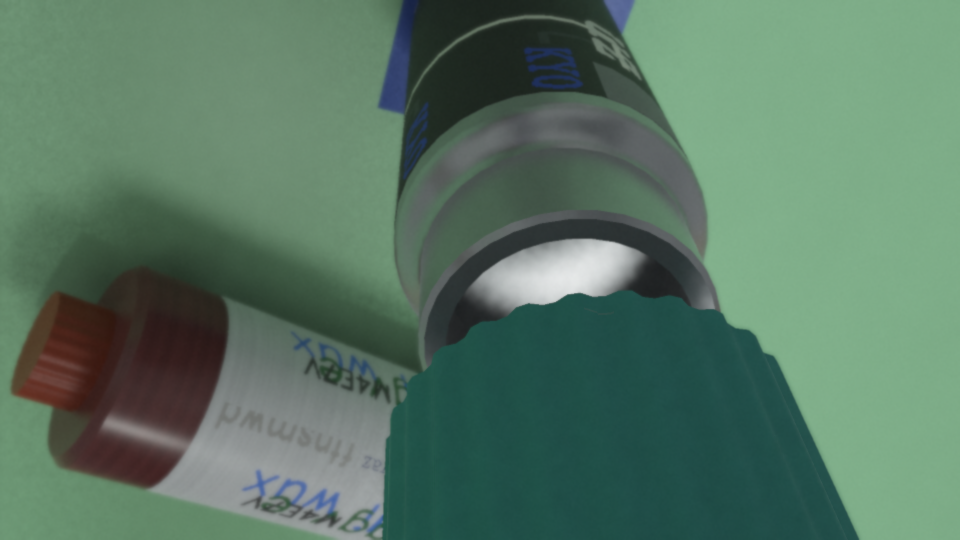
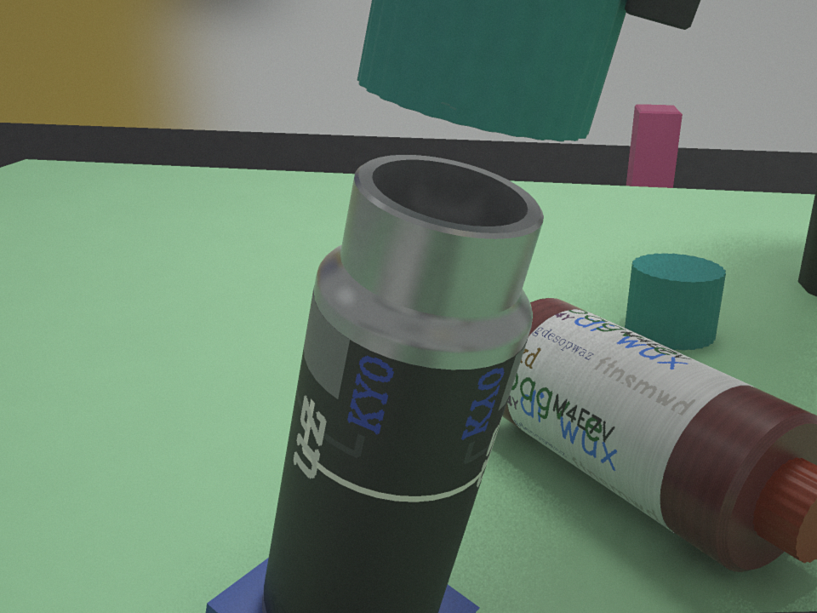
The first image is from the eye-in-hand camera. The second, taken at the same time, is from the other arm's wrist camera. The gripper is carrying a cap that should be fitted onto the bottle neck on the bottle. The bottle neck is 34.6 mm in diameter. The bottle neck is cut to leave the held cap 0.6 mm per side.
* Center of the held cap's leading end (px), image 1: x=587, y=446
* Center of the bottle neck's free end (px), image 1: x=570, y=346
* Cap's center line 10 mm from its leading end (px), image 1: x=604, y=532
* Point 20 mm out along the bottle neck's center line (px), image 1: x=596, y=476
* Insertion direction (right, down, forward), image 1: [-0.04, -0.55, 0.84]
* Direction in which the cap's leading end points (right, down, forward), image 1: [-0.06, -0.62, 0.78]
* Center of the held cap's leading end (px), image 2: x=472, y=104
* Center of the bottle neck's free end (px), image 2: x=450, y=190
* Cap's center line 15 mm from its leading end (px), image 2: x=495, y=12
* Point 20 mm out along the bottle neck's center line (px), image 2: x=477, y=80
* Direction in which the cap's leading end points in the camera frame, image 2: [-0.21, 0.89, 0.41]
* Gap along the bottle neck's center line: 0.0157 m
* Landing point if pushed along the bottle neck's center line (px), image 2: x=451, y=190
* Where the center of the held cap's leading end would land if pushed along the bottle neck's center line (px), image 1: x=568, y=348
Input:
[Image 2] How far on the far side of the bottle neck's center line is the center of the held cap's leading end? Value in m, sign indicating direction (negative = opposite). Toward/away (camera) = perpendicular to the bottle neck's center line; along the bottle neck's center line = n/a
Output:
0.0003
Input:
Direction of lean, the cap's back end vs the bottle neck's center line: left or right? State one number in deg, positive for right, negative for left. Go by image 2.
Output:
0
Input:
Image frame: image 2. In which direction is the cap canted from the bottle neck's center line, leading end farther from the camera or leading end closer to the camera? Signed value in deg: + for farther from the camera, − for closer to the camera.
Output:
-5
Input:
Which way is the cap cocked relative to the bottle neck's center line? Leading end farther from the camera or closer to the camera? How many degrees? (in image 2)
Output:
Closer, 5 deg
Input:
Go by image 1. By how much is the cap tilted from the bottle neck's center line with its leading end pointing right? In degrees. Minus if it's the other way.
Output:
0
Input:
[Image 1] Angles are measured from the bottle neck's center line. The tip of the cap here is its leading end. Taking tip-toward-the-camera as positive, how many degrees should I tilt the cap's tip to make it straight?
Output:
-5 degrees
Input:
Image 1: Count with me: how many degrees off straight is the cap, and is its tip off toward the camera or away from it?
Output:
5 degrees, toward the camera.
